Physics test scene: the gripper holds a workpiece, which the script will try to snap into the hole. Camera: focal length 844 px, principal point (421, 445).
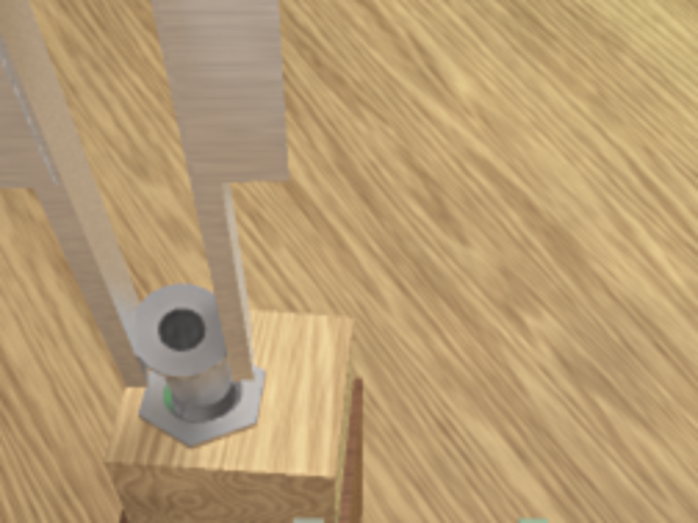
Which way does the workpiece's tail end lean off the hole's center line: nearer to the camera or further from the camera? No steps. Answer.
nearer
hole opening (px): (203, 391)
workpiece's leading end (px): (199, 376)
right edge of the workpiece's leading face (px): (231, 370)
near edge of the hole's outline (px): (208, 416)
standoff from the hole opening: 6.3 mm
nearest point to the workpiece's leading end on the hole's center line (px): (199, 376)
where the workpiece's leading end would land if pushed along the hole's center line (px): (203, 391)
